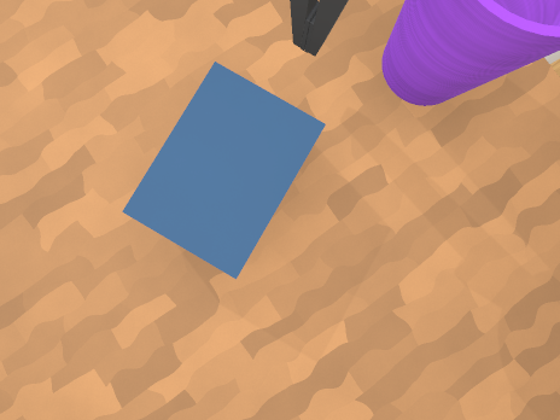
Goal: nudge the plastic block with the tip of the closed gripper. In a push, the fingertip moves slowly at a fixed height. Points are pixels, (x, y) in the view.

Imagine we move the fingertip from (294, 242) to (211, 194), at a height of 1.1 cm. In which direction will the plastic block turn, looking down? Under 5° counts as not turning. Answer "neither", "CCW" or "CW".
CW

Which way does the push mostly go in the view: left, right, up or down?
left
